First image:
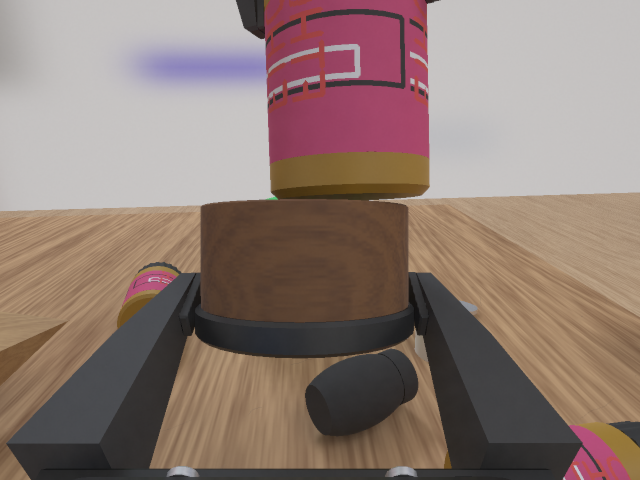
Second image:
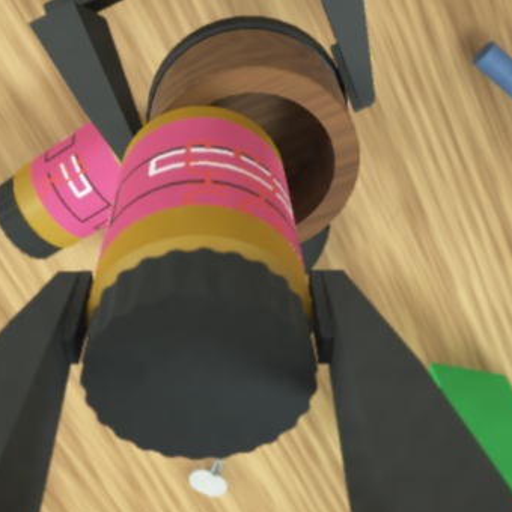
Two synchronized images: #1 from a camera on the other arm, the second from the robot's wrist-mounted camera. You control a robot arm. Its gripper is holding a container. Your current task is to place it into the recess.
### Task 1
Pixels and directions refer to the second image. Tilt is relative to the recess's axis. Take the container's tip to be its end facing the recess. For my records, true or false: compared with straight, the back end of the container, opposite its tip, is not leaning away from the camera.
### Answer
True
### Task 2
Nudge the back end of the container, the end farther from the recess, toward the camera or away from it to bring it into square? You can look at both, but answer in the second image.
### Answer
Away from it
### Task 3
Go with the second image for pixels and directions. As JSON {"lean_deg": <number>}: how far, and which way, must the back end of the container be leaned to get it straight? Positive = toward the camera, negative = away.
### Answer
{"lean_deg": -2.4}
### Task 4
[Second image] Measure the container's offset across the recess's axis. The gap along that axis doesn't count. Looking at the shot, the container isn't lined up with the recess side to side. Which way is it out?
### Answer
Left
